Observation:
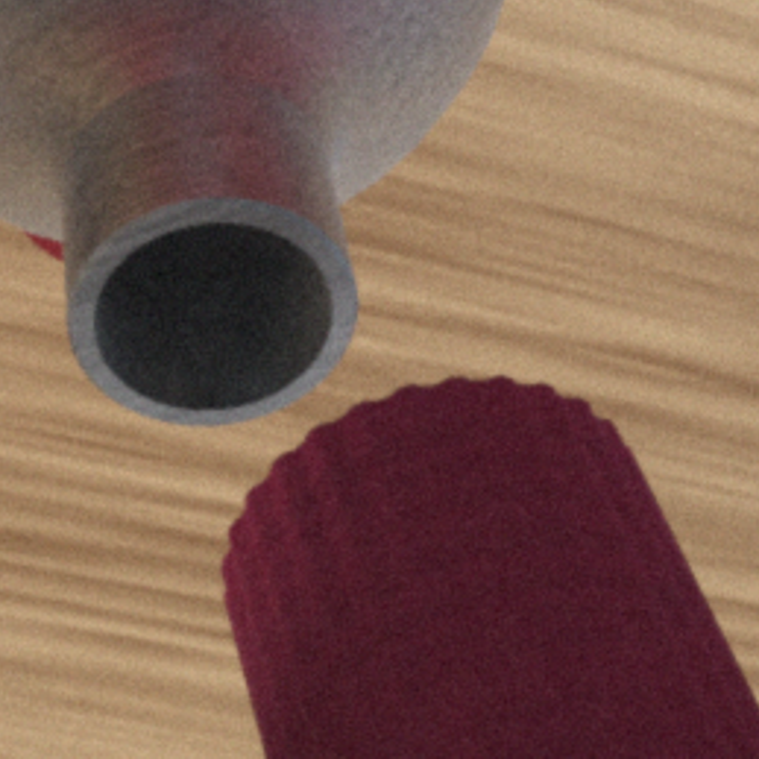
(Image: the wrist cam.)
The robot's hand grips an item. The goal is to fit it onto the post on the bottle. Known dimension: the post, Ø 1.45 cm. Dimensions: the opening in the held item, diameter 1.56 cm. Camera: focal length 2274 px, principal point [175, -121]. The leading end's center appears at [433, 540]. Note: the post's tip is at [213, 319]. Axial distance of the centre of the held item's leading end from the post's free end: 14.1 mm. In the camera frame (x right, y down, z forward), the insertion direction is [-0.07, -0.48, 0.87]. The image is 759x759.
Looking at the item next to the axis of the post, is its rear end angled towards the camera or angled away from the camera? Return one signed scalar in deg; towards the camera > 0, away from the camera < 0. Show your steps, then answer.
If it were straight, the item would be seen about 46° from end-on
It's seen about 49° from end-on
Its rear end leans 49 - 46 = 3° away from the camera, so its leading end points towards the camera
Answer: -3

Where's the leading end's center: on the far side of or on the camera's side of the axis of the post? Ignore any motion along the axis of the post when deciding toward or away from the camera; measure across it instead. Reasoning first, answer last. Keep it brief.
Leading end at [433, 540], post at [213, 319]
Gap along the axis ≈ 14.1 mm
Pushed straight on, it lands at [385, 332]
Its miss has a component of 43.2 px away from the camera
Scale that way ≈ 15.58 px/mm
Offset = 43.2 / 15.58 = 2.8 mm
Answer: far side

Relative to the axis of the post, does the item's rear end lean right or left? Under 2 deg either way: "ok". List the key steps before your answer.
Leading end at [433, 540]
10 mm back along its center line: [502, 723]
If it were straight, that would be at [475, 722]
The difference has a component of 26.5 px right
At about 24.61 px/mm, that's 26.5 / 24.61 = 1.1 mm
Its rear end leans asin(1.1 / 10) = 6° that way, so its leading end points left
Answer: right

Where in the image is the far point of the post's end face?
[235, 427]

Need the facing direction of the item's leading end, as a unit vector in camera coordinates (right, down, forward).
[-0.18, -0.50, 0.85]
